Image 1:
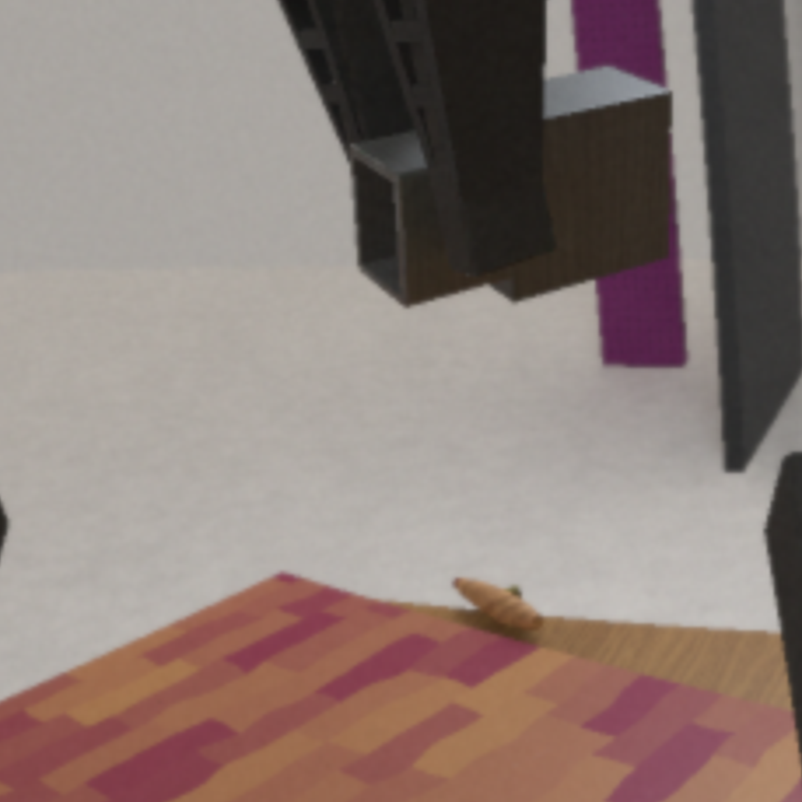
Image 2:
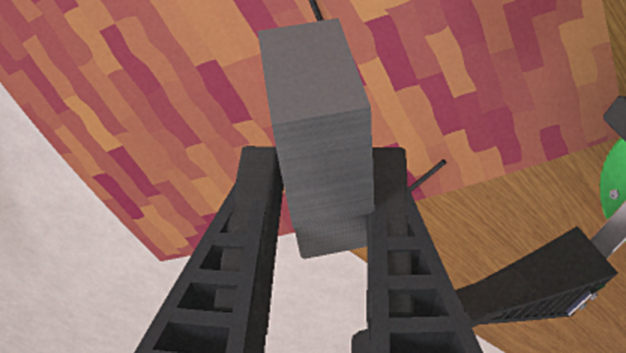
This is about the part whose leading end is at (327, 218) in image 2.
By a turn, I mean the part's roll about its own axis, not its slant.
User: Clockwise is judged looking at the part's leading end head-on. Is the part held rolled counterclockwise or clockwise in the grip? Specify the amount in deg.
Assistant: clockwise, 14 deg

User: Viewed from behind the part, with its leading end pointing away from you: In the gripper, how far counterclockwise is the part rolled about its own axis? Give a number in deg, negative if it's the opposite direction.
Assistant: 14

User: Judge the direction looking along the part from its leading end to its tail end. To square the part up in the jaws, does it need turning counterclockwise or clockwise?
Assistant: counterclockwise
